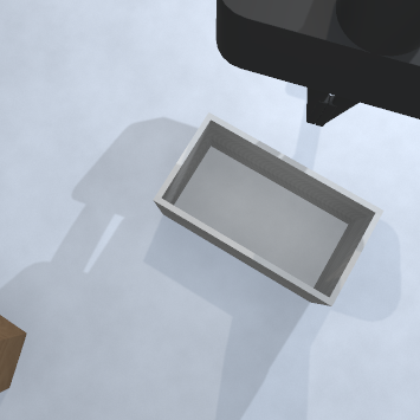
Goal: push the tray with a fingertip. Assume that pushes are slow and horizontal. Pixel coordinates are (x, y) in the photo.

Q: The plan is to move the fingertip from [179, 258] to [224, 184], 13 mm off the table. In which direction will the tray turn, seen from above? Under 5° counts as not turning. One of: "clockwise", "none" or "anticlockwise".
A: clockwise
